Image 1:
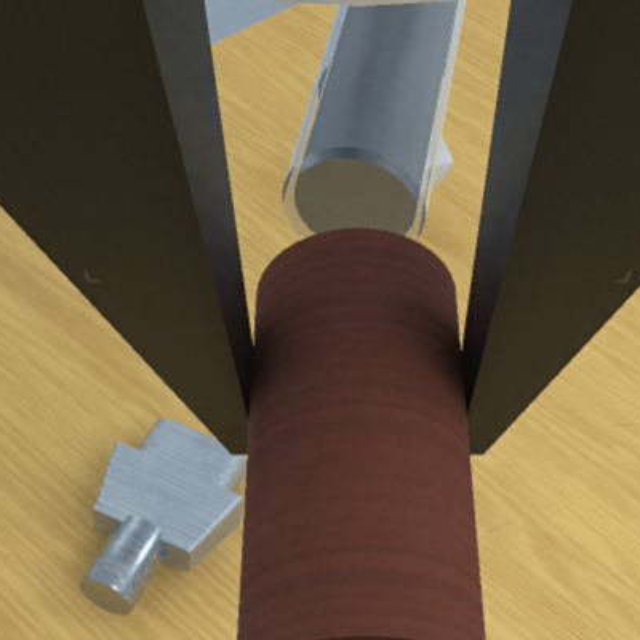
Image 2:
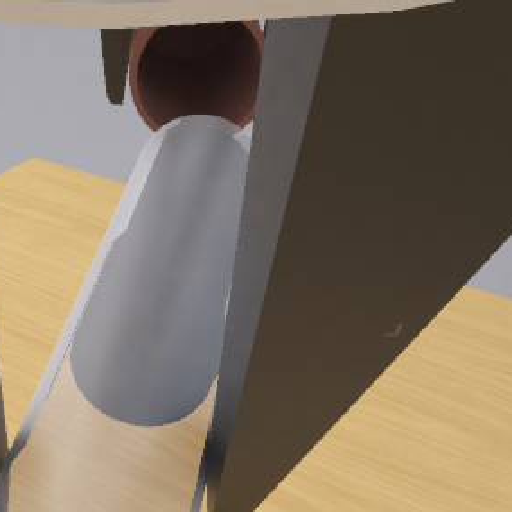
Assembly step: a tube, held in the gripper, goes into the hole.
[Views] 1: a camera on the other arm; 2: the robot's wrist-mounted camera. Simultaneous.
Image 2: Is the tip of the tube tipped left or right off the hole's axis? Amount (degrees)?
10.0° right
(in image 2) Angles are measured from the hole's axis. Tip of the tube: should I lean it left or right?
Left.
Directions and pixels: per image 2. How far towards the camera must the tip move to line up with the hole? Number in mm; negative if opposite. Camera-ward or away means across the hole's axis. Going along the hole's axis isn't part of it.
+7.9
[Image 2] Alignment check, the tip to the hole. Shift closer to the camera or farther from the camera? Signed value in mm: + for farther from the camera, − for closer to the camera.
-7.9
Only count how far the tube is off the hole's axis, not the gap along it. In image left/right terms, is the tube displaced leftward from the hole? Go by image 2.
Yes
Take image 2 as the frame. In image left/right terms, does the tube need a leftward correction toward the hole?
No
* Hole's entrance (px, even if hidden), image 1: (356, 302)
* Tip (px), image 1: (352, 212)
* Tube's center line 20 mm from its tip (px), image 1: (374, 123)
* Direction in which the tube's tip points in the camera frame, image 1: [-0.16, 0.83, -0.54]
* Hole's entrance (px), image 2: (199, 76)
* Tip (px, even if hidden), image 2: (200, 177)
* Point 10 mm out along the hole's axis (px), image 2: (203, 95)
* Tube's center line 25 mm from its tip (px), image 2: (179, 244)
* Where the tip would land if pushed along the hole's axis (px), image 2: (193, 125)
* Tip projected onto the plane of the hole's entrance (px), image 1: (354, 346)
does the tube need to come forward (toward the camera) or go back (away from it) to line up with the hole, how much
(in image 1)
forward, 8.3 mm
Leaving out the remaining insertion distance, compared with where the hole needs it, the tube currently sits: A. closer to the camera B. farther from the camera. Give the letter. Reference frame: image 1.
B
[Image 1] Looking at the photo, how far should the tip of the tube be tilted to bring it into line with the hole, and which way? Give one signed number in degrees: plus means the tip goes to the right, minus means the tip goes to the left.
10.0°
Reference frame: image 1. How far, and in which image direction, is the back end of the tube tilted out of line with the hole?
10.0° to the right
